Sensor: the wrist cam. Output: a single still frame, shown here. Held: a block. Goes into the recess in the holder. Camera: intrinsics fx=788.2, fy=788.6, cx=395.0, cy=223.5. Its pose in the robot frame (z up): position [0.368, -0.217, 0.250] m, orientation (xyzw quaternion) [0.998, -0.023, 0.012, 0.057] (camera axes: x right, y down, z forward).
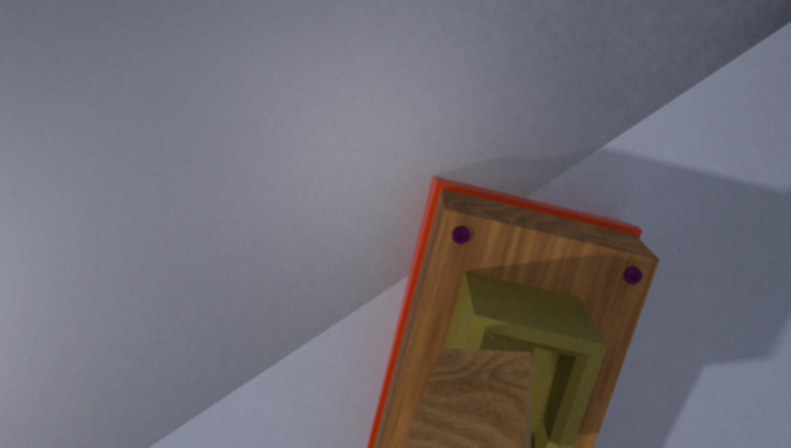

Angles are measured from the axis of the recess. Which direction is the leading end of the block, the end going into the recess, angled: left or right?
right
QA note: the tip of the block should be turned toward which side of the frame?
Left
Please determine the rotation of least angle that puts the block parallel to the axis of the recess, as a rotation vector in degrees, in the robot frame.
[3, 11, 2]
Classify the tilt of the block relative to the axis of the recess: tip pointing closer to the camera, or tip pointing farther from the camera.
farther
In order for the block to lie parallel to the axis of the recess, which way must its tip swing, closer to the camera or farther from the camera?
closer
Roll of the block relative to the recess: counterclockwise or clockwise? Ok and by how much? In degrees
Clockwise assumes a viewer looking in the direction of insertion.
15° counterclockwise
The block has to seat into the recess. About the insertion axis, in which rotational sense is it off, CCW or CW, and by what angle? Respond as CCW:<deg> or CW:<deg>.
CCW:15
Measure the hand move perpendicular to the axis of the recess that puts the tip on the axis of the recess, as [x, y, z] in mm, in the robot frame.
[7.4, -5.4, -0.5]
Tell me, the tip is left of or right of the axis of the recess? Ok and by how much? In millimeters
6.2 mm left
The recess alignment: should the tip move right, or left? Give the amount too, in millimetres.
6.2 mm right
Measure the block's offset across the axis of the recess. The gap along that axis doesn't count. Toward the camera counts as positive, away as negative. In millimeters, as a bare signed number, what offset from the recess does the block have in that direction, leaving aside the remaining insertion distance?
6.8
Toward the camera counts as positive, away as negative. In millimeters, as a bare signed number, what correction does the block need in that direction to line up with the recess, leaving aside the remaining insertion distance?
-6.8
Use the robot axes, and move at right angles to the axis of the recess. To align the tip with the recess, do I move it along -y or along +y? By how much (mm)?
5.4 mm -y
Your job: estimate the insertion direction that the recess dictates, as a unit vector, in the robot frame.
[0.05, 0.16, -0.99]
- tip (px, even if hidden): (486, 415)
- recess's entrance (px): (515, 413)
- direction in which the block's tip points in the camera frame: [0.20, -0.22, 0.95]
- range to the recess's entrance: 18.7 cm
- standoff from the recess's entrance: 10.0 mm
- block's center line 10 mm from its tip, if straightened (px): (491, 440)
